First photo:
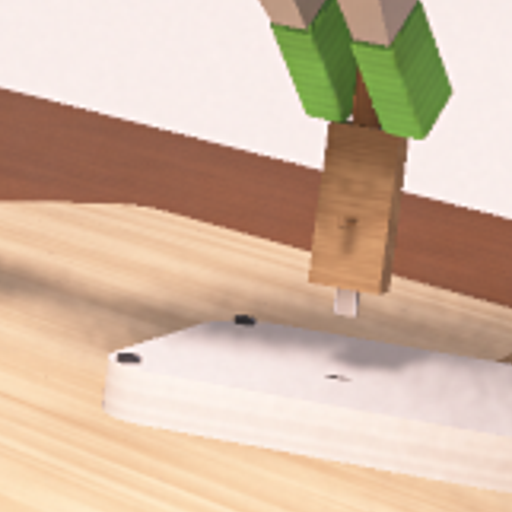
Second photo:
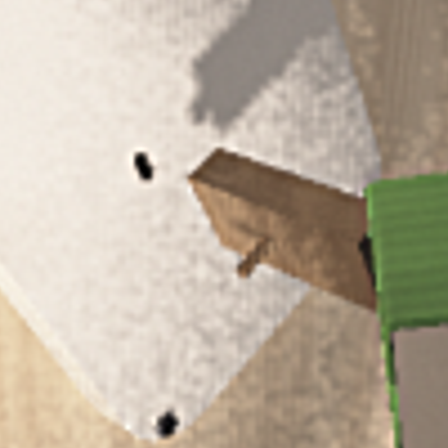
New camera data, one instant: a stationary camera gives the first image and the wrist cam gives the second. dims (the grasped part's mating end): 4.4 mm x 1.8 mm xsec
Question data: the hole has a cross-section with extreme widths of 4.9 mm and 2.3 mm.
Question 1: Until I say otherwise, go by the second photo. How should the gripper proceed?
It's lined up and straight, so slide it straight in.

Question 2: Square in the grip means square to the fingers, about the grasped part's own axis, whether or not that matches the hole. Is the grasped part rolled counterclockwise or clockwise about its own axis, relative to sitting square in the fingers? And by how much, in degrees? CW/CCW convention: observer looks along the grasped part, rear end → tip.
Can't tell exactly from this view: probably between 18° clockwise and 17° counterclockwise. A closer look or another angle would help.
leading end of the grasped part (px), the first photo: [344, 314]
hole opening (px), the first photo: [337, 377]
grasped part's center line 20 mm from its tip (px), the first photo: [359, 201]
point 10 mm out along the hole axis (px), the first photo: [344, 321]
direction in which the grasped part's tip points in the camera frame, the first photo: [-0.13, 0.99, 0.00]
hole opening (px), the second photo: [144, 167]
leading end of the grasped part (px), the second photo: [195, 188]
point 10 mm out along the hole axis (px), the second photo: [190, 185]
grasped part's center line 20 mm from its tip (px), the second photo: [303, 230]
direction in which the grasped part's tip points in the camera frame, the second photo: [-0.72, -0.34, 0.60]
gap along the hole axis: 11.1 mm
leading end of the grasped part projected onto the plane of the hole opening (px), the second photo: [143, 167]
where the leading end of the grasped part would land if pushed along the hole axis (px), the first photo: [337, 377]

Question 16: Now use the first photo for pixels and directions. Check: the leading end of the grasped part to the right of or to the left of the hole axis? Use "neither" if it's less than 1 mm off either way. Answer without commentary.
neither

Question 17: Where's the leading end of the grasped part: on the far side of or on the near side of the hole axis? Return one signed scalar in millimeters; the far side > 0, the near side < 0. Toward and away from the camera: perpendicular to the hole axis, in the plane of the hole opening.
-0.2
